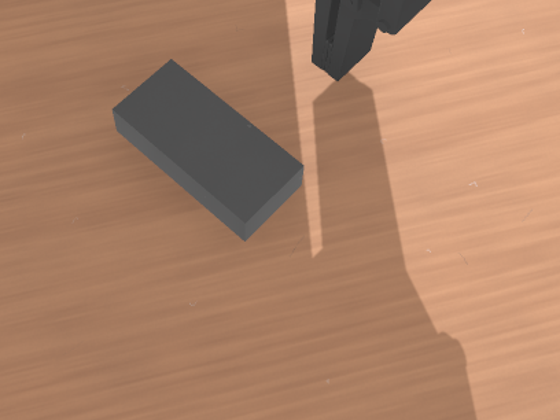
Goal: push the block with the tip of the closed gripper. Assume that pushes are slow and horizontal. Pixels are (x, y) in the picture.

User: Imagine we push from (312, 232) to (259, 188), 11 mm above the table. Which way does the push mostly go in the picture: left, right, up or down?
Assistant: left

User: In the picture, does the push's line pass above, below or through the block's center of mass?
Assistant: Through it

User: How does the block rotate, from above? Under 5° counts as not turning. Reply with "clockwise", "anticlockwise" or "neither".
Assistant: neither
